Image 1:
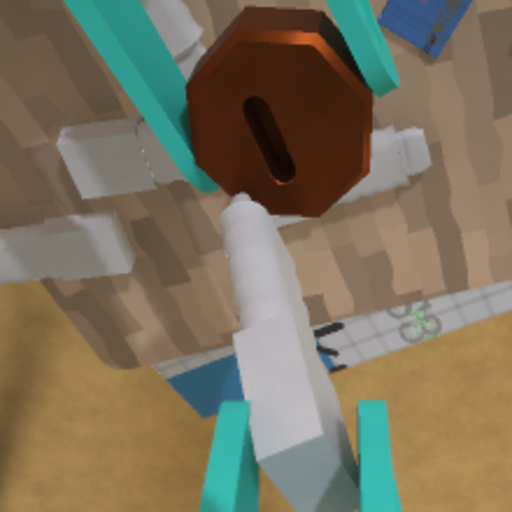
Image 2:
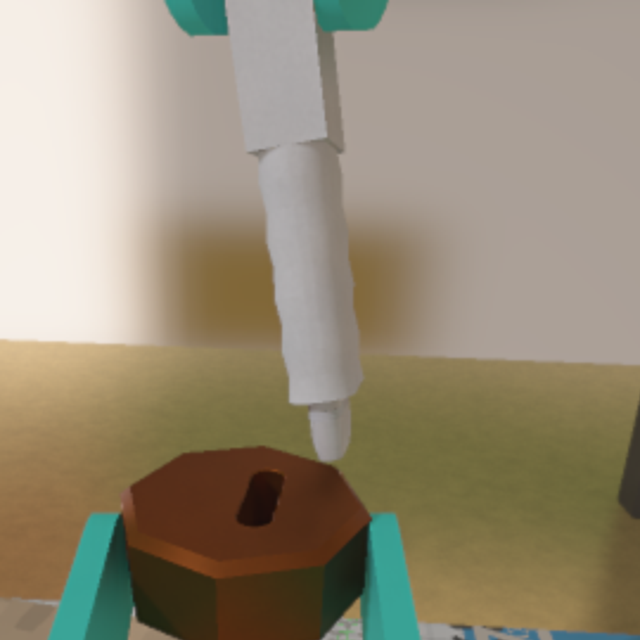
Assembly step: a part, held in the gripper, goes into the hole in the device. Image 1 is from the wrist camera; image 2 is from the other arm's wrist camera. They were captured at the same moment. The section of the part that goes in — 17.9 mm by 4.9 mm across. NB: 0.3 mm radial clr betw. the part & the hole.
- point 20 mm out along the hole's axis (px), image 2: (262, 375)

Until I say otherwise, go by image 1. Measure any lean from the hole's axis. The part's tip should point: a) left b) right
b

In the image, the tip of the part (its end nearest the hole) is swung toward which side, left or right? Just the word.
left

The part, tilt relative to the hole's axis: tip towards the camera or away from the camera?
towards
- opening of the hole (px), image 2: (261, 496)

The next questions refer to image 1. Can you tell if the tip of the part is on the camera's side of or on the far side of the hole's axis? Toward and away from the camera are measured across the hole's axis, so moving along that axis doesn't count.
far side

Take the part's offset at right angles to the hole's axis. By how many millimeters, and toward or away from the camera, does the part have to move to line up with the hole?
17.0 mm toward the camera.
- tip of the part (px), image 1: (252, 220)
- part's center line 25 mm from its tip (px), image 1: (269, 292)
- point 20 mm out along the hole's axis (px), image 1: (258, 186)
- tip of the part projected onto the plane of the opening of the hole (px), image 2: (334, 463)

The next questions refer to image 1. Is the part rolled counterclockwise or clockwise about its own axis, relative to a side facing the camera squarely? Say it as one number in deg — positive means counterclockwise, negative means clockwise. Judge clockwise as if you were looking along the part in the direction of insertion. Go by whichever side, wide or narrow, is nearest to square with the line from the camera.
+13
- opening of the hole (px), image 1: (269, 141)

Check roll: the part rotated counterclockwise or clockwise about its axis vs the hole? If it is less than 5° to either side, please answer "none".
none

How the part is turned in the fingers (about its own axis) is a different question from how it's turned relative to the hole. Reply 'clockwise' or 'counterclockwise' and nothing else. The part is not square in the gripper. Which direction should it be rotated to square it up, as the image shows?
clockwise

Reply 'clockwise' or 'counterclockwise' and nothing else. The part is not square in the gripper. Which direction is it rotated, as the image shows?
counterclockwise
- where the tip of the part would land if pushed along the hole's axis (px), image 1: (253, 214)
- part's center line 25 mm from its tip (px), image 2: (316, 295)
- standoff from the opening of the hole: 2.6 mm
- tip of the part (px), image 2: (335, 449)

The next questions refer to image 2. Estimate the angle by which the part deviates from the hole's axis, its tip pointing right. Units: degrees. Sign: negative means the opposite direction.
+10

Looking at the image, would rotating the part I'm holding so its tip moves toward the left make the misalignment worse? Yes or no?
No

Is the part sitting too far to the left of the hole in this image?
No

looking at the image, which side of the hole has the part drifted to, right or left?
right
